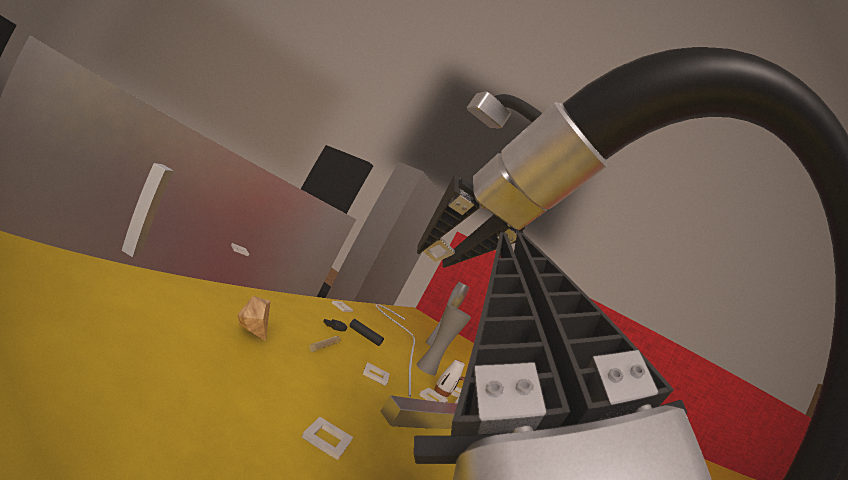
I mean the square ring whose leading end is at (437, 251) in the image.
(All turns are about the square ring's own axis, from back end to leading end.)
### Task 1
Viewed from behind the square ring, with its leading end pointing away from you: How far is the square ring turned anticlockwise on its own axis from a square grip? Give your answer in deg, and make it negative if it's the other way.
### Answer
15
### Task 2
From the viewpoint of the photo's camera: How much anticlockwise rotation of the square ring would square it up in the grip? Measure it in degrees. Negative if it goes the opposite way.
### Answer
15
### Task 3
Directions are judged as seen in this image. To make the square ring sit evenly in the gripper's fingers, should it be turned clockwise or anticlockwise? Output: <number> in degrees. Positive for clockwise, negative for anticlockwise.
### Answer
-15
